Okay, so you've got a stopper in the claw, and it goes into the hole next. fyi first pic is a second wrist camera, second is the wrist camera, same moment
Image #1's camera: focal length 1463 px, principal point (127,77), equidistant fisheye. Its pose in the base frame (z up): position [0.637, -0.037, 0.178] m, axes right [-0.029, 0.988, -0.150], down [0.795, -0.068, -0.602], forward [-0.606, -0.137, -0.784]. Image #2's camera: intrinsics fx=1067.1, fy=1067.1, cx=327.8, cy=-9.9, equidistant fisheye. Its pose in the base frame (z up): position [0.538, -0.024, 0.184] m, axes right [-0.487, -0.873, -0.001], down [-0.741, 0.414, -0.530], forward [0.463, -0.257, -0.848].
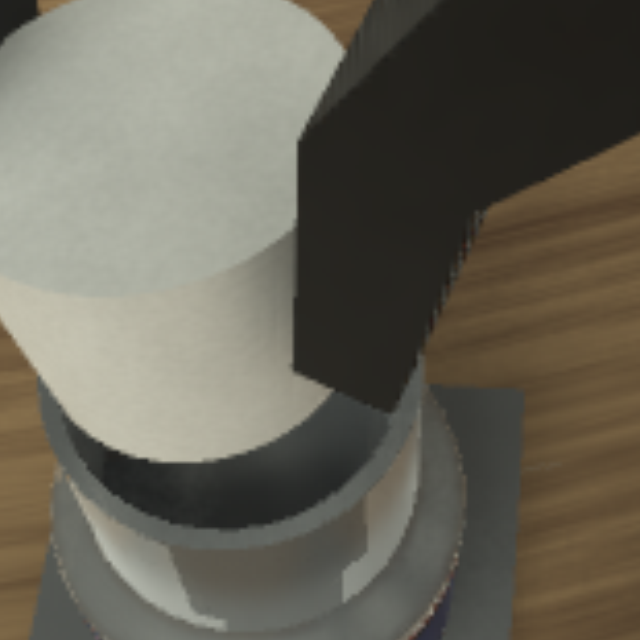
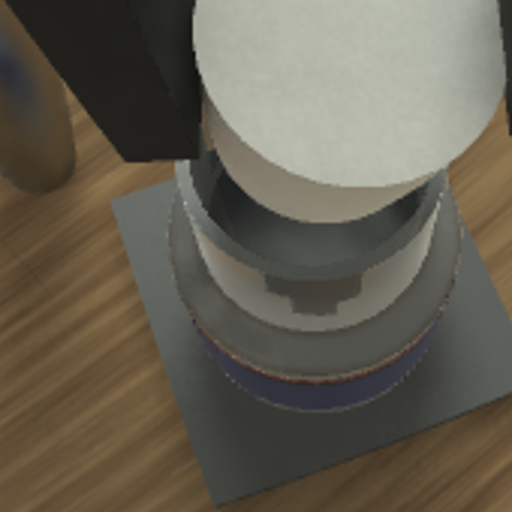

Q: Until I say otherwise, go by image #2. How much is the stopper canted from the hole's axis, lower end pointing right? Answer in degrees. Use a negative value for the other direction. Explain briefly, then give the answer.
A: Lower end at (322,113)
20 mm back along its center line: (349,45)
If it were straight, that would be at (320,24)
The difference has a component of 28.1 px right
At about 10.45 px/mm, that's 28.1 / 10.45 = 2.7 mm
Its back end leans asin(2.7 / 20) = 8° that way, so its lower end points left
So: -8
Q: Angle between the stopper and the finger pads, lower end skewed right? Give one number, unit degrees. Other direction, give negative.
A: -13
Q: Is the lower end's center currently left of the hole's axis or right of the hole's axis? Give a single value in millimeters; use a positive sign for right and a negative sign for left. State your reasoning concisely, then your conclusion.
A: Lower end at (322,113), hole at (311,148)
Gap along the axis ≈ 7.8 mm
Pushed straight in, it lands at (322,141)
Its miss has a component of 11.2 px right
Scale that way ≈ 8.42 px/mm
Offset = 11.2 / 8.42 = 1.3 mm
So: 1.3
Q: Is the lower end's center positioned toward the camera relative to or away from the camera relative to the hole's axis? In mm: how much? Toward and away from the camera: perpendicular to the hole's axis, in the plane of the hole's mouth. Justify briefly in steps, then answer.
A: Image #2: lower end at (322,113), hole at (311,148)
Image #1: lower end at (199,326), hole at (228,366)
Let g be the gap along the axis, d the offset away from image #2's camera, and s the offset to the right in image #2
s ≈ 1.3 mm
In image #2 it looks 3.9 mm out along the axis: 0.4 g + 0.92 d - 0.01 s = 3.9
In image #1 it looks 3.6 mm out along the axis: 0.45 g - 0.71 d + 0.55 s = 3.6
Solving: g = 7.8 mm, d = 0.9 mm
So: away, 0.9 mm
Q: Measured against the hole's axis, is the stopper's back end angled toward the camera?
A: yes
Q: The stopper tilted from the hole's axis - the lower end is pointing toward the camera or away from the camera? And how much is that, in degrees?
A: away, 6°
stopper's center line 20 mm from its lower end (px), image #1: (149,155)
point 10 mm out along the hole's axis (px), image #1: (216,310)
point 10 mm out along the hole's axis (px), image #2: (310,112)
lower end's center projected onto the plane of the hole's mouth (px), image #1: (209,368)
